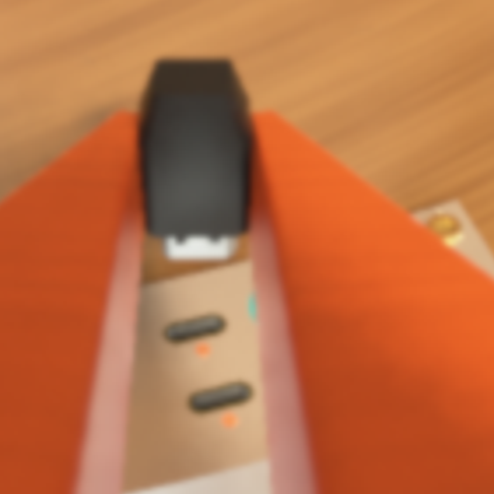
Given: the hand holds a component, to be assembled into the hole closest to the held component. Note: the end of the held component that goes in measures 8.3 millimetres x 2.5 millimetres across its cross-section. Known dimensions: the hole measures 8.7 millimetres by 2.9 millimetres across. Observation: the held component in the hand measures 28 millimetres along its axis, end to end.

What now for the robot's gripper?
Swing the component's back end 3° to the near side, pivoting on its leading end. Twist it 16° counterclockwise, as seen from its back end. Move the component 2.8 mm right and 2.9 mm to the far side. Then push it straight in.
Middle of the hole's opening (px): (220, 397)
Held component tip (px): (198, 250)
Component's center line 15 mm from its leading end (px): (196, 164)
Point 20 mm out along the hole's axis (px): (221, 333)
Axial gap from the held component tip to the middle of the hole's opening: 44.3 mm
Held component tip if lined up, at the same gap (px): (223, 230)
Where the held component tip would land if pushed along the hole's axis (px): (201, 414)
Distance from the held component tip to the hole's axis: 4.0 mm
